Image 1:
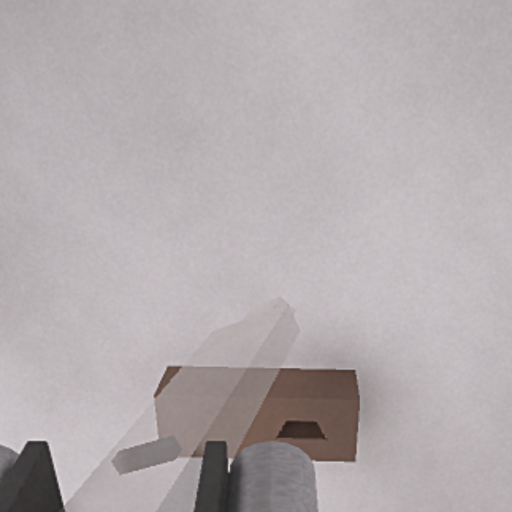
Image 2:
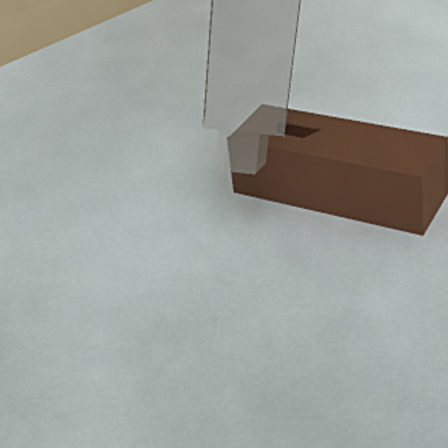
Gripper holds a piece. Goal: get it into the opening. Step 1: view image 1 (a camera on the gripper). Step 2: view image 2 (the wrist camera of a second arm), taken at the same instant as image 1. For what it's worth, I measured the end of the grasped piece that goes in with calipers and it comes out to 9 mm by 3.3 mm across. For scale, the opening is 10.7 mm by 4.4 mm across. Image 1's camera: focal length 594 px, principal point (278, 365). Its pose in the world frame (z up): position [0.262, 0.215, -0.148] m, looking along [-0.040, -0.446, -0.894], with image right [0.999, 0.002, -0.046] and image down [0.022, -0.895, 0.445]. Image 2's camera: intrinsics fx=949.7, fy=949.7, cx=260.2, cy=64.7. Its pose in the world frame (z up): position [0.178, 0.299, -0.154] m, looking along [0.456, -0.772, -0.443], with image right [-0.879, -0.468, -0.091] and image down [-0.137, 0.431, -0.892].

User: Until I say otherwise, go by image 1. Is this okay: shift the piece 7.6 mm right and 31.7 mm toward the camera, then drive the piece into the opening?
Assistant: No. That move goes the wrong way. Swing the piece's tail end 11° right, pivoting on its tip. Twist it 25° clockwise, as seen from its tail end. Shift the piece 7.6 mm right and 31.7 mm away from the camera. Then guide it straight in.

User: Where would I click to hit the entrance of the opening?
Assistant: (301, 430)

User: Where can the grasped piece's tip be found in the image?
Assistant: (270, 309)

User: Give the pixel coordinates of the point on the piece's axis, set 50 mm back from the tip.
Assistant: (146, 488)

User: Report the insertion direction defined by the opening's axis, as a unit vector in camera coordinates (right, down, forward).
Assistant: [0.05, -0.45, 0.89]

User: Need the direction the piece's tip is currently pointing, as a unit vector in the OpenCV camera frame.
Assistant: [0.24, -0.44, 0.86]

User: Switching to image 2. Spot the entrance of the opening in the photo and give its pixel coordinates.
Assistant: (294, 129)

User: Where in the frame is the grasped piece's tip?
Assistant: (240, 167)

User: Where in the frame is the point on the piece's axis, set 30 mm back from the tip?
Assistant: (254, 20)

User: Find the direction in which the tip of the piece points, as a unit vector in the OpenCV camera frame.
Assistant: [-0.09, 0.85, 0.51]

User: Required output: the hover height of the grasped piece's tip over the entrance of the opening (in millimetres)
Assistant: 11.3 mm

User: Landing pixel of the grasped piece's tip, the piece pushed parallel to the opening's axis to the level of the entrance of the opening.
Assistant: (246, 219)

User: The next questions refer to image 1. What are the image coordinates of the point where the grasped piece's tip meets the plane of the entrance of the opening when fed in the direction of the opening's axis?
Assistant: (273, 288)

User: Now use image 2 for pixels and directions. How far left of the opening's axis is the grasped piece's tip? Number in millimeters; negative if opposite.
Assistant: 11.2

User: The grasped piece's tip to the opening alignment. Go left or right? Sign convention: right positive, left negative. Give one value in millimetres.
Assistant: 11.2
